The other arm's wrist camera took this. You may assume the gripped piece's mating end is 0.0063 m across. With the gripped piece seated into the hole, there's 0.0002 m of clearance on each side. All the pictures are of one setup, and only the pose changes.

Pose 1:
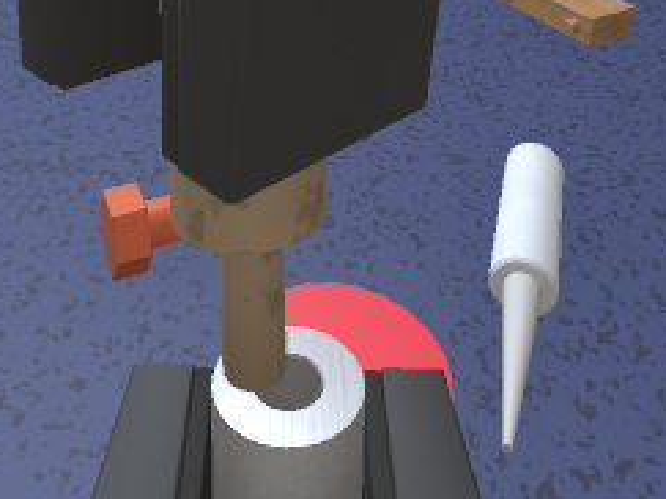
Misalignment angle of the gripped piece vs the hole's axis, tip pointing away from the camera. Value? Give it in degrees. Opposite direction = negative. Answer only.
-3

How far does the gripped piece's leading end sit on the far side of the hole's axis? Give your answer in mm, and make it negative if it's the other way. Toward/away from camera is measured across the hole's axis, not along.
+1.1
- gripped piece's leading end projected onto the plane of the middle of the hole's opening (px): (255, 371)
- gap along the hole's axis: 0.3 mm

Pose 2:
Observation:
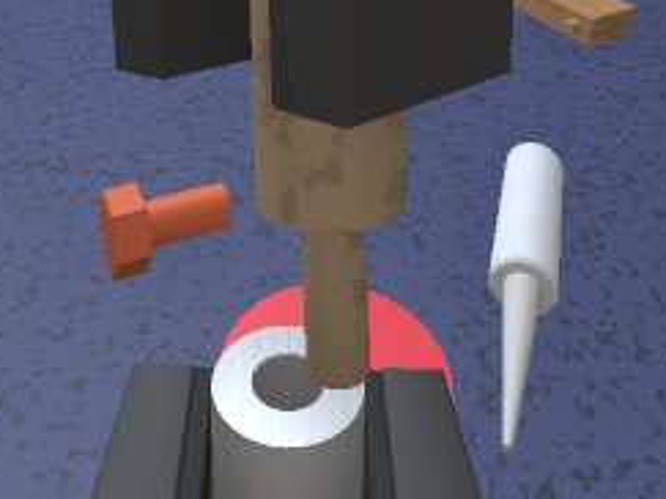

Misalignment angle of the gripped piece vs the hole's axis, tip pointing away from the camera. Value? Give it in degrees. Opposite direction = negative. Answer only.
-10

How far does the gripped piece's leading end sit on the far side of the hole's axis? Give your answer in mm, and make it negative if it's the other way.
+0.8
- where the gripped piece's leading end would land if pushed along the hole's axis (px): (338, 376)
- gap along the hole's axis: 0.7 mm

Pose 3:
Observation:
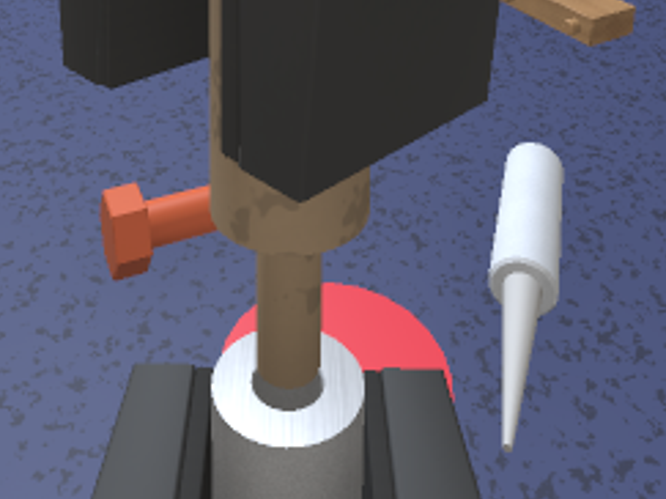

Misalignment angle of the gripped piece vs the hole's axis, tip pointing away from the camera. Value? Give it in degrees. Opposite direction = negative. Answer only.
0

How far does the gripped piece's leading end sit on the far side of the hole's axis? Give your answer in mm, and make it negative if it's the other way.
0.0
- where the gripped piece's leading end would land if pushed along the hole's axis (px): (288, 380)
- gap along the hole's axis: 1.8 mm

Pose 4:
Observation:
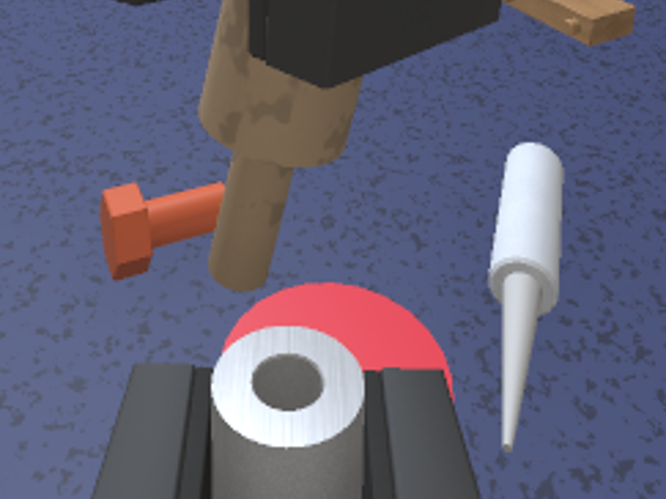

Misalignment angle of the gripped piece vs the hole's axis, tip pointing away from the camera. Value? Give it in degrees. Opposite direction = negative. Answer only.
+2

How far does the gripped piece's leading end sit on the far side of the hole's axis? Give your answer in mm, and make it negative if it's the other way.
+5.1
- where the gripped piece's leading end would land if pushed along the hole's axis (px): (237, 342)
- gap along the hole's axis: 8.0 mm

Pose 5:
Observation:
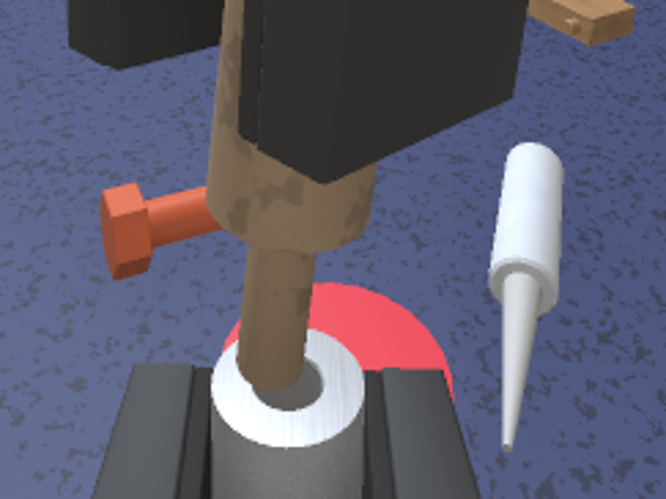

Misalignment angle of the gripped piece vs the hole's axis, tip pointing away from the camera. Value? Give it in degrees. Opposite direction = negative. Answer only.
0

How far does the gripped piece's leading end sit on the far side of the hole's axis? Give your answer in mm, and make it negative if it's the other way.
-2.6
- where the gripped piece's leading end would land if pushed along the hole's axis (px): (269, 402)
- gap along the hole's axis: 3.9 mm

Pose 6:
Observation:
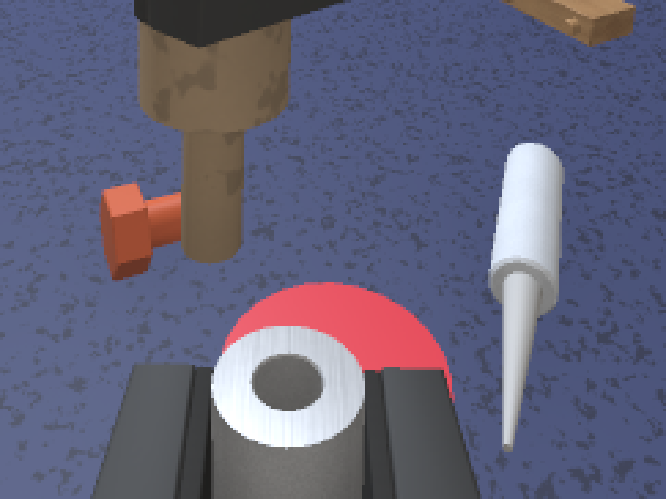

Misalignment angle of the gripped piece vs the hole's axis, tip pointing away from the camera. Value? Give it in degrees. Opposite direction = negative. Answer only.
+1

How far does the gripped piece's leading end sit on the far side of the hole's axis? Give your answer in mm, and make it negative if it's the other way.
+6.7
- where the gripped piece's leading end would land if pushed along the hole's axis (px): (211, 332)
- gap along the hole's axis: 9.9 mm
